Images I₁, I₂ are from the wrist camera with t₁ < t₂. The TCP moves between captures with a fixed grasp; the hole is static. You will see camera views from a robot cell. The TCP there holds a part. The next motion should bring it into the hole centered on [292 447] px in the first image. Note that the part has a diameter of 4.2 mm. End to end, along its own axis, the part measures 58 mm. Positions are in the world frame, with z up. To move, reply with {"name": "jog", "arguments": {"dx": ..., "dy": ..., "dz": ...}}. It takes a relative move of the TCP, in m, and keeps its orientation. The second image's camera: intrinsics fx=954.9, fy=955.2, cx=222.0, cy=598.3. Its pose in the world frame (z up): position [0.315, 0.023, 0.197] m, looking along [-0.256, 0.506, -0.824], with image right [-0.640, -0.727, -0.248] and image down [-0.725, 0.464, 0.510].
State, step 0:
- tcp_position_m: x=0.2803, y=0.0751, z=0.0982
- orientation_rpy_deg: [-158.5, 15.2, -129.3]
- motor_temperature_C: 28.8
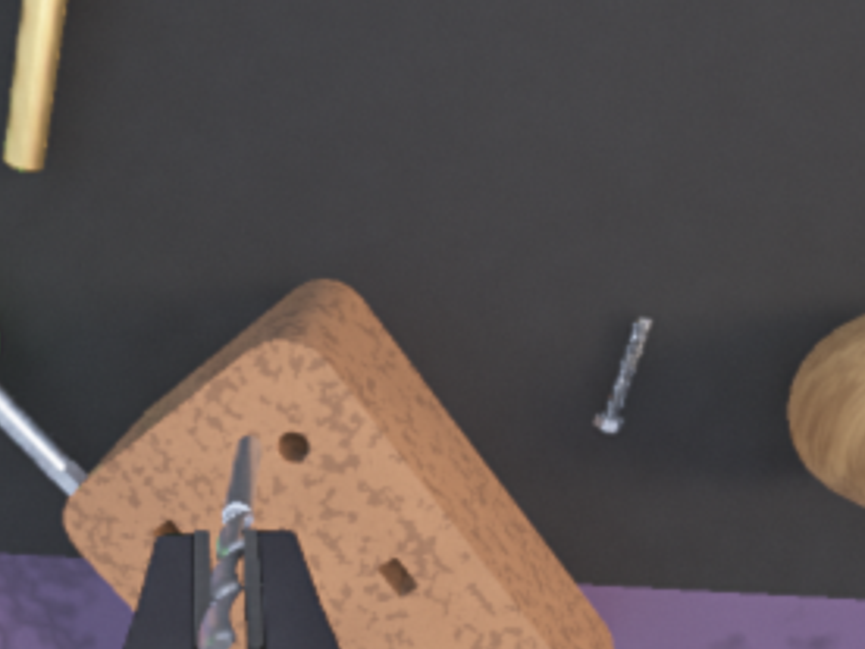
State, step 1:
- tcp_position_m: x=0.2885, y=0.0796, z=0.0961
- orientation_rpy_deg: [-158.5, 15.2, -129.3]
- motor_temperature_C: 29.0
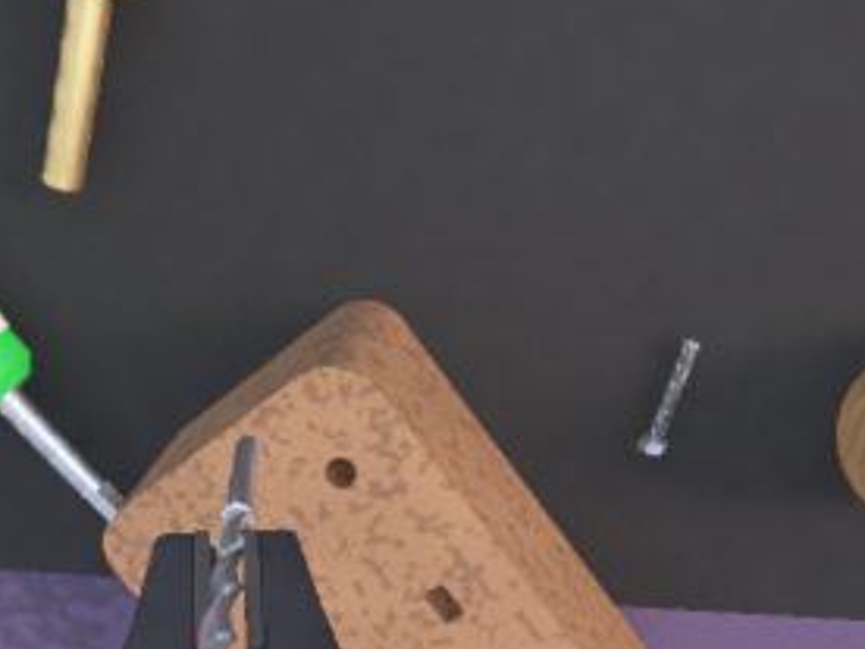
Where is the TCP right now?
x=0.2885, y=0.0796, z=0.0961

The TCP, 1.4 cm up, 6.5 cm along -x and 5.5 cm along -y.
{"name": "jog", "arguments": {"dx": -0.0650, "dy": -0.0550, "dz": 0.0140}}
